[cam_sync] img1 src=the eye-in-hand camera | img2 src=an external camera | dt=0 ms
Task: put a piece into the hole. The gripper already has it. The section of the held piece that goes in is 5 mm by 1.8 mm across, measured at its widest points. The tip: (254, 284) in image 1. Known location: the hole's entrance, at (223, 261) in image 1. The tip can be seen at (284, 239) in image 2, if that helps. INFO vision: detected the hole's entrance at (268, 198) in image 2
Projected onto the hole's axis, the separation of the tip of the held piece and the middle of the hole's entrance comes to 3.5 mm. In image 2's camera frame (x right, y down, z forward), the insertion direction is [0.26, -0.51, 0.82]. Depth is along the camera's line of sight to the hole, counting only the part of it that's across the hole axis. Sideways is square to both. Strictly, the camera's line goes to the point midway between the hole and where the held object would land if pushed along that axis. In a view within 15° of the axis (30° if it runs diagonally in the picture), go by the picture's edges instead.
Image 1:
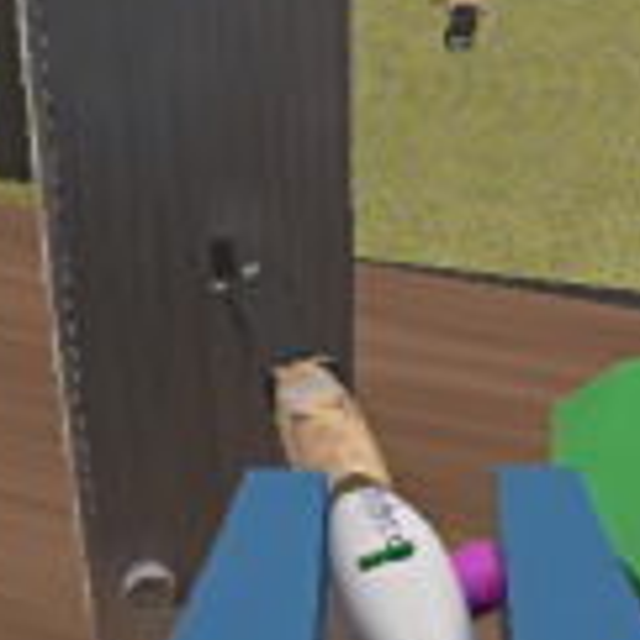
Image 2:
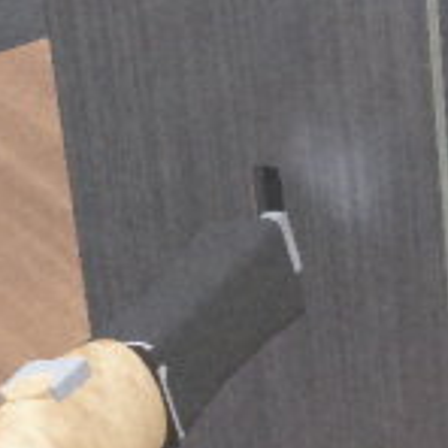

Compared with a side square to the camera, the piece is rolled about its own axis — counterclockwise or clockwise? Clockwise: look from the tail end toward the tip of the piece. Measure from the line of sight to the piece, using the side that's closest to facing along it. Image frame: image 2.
clockwise

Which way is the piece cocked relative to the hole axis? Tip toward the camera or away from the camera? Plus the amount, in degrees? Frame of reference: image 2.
away, 3 degrees

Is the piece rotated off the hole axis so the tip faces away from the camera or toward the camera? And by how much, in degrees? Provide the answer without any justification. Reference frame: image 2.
away, 3 degrees

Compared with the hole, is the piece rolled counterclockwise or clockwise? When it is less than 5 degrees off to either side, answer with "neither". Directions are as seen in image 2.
counterclockwise

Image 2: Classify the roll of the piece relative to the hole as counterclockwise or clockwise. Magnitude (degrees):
counterclockwise, 14 degrees

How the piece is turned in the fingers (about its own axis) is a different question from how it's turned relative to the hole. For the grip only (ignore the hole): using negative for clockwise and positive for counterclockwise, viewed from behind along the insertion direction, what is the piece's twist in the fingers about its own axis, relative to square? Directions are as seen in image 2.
14°
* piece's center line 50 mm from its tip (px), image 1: (367, 529)
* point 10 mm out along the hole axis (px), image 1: (239, 306)
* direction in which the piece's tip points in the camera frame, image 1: [-0.26, -0.41, 0.88]
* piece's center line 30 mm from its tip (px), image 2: (108, 414)
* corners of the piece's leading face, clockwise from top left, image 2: (265, 211), (285, 209), (302, 267), (282, 268)
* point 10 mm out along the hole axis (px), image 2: (213, 259)
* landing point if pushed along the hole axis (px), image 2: (302, 218)
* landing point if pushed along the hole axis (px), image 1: (248, 269)

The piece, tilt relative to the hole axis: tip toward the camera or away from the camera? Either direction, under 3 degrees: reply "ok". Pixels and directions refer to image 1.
away

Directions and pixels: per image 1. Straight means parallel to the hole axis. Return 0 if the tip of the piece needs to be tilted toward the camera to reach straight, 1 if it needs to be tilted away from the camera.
0
